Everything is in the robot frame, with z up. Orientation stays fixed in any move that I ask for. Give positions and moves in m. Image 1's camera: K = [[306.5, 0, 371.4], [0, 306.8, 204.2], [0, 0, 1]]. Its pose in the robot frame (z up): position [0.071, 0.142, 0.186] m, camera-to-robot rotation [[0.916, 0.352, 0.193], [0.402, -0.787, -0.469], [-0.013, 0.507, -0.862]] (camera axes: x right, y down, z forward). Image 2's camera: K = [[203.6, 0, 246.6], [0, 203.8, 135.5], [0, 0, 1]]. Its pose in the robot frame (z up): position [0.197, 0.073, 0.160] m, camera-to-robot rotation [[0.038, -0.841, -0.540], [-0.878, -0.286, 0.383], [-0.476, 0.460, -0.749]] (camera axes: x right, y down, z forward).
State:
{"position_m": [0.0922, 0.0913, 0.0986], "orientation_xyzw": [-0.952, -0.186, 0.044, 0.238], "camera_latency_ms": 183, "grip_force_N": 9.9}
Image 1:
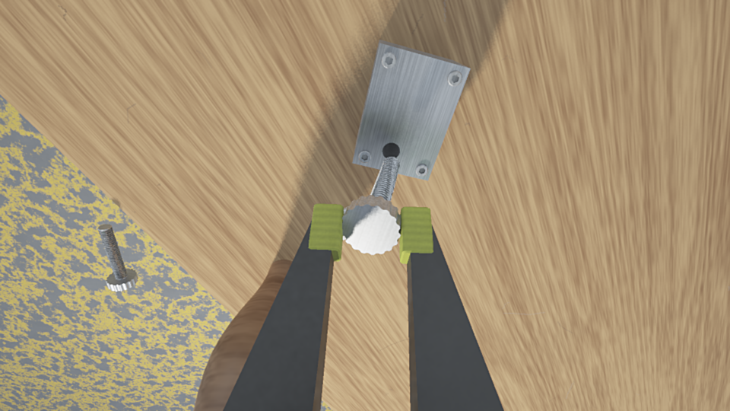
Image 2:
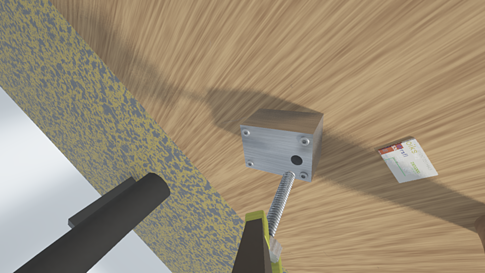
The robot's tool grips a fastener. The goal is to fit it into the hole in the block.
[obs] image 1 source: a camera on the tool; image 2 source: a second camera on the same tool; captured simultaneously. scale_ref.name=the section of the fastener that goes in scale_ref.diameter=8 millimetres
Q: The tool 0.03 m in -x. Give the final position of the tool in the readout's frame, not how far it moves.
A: [0.0622, 0.0913, 0.0986]
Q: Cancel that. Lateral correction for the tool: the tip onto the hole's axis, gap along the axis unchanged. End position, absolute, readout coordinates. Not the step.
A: [0.0926, 0.0915, 0.0986]
